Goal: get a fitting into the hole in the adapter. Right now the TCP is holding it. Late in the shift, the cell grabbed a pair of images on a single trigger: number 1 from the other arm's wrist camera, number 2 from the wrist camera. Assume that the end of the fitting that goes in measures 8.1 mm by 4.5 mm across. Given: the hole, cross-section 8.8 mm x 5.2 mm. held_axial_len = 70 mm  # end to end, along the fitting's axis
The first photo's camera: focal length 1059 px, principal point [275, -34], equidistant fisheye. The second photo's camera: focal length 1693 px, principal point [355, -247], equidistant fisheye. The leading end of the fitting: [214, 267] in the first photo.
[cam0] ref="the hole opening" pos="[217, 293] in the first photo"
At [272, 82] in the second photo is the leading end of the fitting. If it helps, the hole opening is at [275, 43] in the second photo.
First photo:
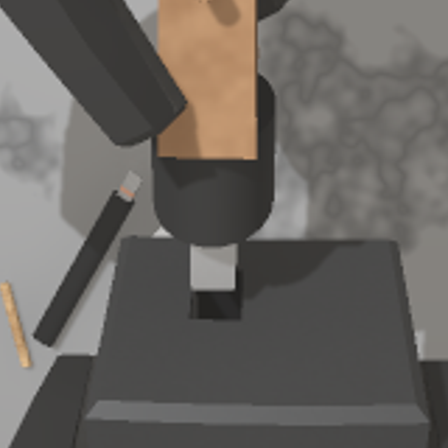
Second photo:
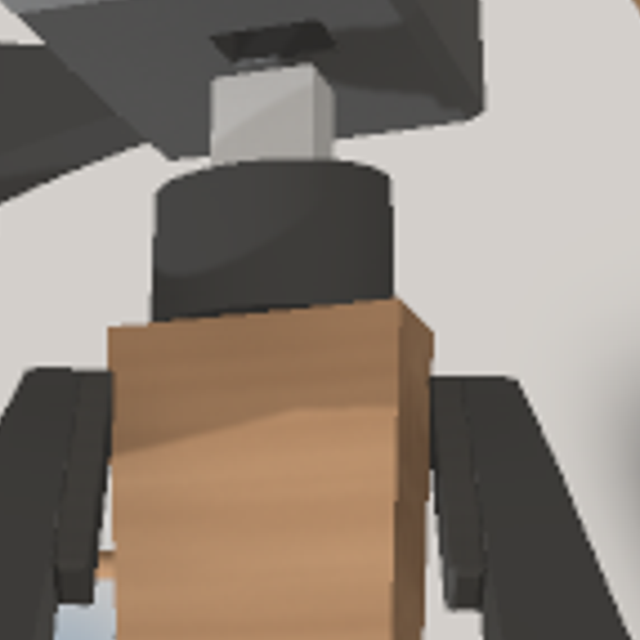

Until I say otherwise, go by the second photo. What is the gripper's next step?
It's lined up and straight, so guide it straight in.

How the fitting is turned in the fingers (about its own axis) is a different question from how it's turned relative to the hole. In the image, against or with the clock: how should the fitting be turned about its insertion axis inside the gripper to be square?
with the clock

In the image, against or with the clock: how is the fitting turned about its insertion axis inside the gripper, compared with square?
against the clock

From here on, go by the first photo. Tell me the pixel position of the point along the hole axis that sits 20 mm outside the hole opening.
[215, 133]

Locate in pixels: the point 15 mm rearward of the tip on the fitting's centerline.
[213, 146]

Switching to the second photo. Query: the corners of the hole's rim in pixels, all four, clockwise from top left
[210, 36], [318, 20], [339, 49], [235, 64]

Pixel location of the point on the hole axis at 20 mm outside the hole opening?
[272, 285]

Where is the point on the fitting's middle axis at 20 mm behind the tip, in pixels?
[271, 330]

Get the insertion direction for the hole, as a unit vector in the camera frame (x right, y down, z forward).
[-0.01, -0.80, 0.60]

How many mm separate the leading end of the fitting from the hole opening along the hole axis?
3.5 mm

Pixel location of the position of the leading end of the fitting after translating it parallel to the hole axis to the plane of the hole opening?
[273, 41]

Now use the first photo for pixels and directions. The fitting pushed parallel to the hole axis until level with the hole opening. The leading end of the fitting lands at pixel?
[215, 293]
